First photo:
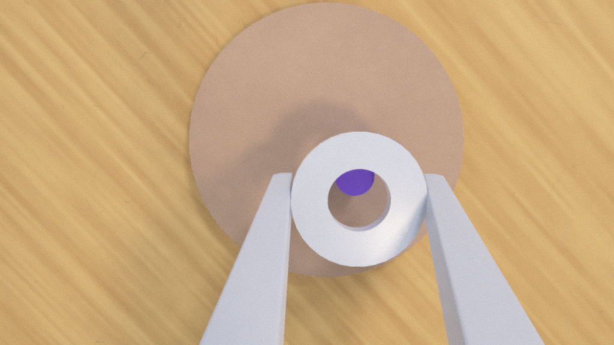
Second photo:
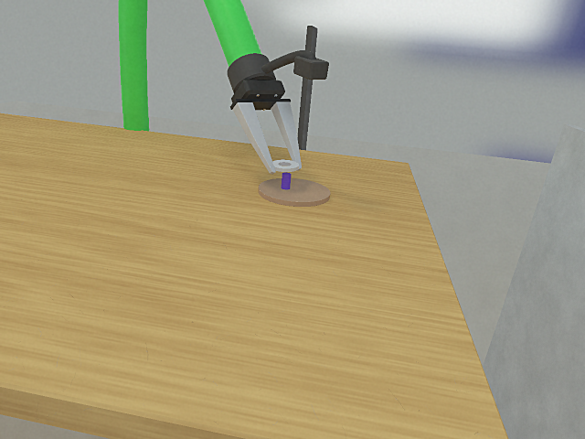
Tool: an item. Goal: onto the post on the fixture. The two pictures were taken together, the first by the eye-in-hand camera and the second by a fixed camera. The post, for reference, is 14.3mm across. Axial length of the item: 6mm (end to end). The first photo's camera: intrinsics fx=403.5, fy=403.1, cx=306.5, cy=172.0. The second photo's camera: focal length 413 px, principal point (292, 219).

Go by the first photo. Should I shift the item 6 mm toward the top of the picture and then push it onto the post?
No. Swing the item's back end 3 deg to the left, pivoting on its leading end. Then make that move, and push it straight on.
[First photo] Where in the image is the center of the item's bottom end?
(356, 197)
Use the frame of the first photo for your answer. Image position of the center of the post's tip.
(354, 176)
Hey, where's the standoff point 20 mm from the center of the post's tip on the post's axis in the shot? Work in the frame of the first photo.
(359, 184)
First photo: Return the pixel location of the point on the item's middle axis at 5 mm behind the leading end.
(359, 200)
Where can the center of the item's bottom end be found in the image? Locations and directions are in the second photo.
(284, 167)
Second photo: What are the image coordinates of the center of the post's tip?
(286, 173)
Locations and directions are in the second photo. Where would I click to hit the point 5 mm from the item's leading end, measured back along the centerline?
(284, 164)
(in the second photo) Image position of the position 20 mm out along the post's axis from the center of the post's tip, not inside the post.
(287, 161)
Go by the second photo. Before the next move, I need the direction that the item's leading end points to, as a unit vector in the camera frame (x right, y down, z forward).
[-0.05, 0.90, 0.43]
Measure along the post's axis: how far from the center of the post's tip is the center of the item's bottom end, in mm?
9 mm
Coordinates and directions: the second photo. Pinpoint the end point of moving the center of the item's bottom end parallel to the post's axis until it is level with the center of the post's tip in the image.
(284, 172)
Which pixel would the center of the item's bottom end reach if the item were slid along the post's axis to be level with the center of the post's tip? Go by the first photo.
(354, 193)
